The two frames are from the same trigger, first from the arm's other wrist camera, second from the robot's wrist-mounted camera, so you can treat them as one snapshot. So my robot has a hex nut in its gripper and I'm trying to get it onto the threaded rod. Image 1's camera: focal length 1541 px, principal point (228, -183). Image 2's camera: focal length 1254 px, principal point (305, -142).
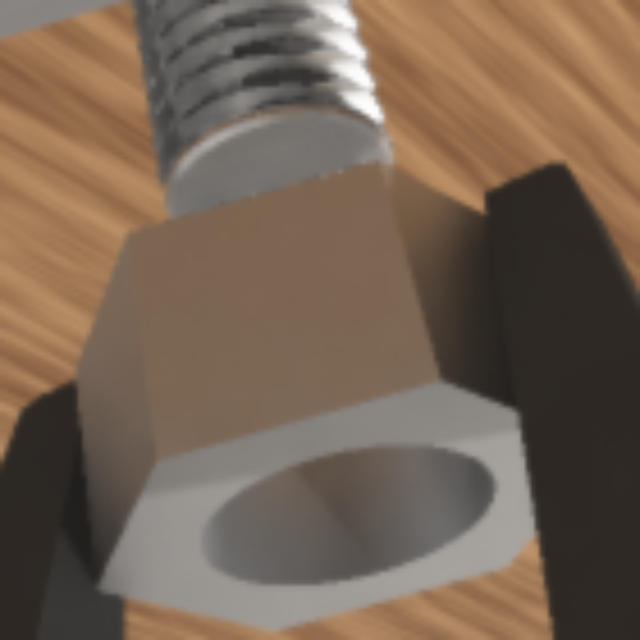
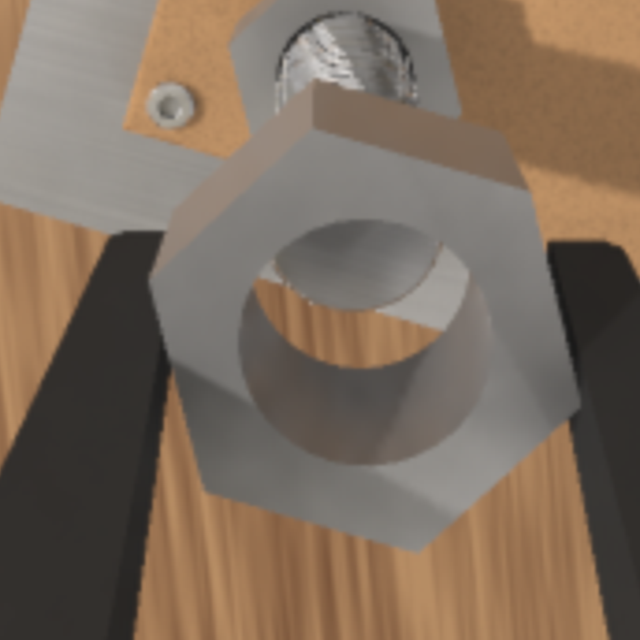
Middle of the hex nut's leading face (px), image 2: (360, 262)
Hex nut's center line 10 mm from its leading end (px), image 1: (335, 456)
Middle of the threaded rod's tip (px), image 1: (281, 189)
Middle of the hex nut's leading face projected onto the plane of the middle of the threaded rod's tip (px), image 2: (357, 223)
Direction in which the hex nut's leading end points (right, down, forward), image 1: [-0.16, -0.66, 0.73]
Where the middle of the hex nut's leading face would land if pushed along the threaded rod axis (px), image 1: (277, 191)
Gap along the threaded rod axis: 8.1 mm
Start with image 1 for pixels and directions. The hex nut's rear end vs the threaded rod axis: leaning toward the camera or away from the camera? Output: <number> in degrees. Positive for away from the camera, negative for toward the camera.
0
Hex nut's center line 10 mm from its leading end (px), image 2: (363, 319)
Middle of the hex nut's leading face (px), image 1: (301, 301)
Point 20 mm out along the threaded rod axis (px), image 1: (347, 487)
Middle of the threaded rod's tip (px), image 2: (353, 224)
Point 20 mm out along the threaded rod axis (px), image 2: (359, 333)
